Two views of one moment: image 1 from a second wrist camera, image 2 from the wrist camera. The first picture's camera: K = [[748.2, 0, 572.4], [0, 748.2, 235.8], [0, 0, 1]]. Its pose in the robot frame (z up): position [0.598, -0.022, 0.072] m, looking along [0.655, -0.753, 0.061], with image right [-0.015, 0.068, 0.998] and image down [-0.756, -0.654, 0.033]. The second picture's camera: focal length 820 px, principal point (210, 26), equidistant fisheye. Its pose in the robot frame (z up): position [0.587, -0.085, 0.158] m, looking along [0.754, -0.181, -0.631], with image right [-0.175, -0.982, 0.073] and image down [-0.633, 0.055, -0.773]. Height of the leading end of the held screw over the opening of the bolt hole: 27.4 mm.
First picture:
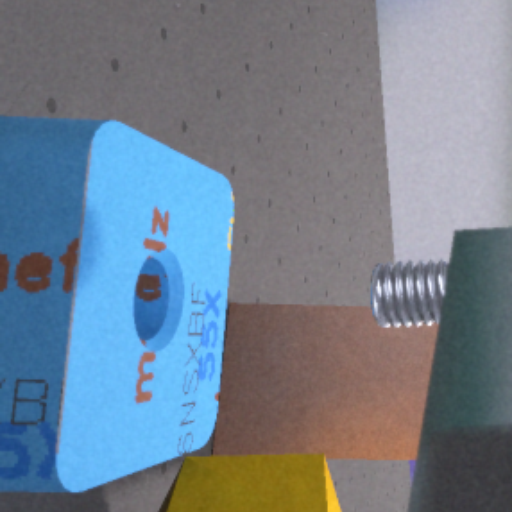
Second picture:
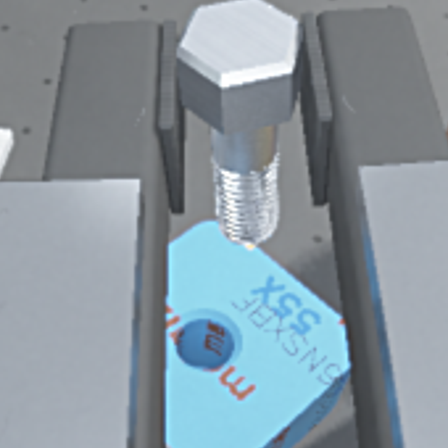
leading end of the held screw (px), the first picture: (379, 295)
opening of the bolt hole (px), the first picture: (160, 299)
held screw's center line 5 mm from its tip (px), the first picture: (412, 293)
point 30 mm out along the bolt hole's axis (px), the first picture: (386, 305)
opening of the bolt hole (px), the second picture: (205, 340)
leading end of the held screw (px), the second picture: (247, 222)
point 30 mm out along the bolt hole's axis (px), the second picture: (218, 248)
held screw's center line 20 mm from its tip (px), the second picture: (244, 141)
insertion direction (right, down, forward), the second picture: [-0.07, 0.77, 0.63]
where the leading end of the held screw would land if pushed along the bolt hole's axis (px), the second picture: (231, 308)
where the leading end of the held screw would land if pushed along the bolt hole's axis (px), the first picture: (190, 289)
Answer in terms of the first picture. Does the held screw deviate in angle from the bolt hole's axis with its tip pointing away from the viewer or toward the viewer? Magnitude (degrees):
6° away
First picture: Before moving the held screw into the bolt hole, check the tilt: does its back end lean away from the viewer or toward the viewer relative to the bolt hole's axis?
toward
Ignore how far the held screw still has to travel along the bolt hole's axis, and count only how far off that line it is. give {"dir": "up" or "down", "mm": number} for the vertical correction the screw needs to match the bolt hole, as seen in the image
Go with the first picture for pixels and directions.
{"dir": "down", "mm": 1}
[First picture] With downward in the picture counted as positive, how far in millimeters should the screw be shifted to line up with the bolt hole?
+1 mm
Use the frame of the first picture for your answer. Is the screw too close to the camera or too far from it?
Too far
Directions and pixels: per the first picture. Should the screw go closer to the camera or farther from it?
Closer
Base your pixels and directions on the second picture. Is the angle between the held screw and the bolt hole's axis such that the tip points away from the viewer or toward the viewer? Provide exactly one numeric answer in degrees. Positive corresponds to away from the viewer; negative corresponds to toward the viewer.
2
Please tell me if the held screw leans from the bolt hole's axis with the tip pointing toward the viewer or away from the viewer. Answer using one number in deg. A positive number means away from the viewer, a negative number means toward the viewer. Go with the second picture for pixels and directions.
2
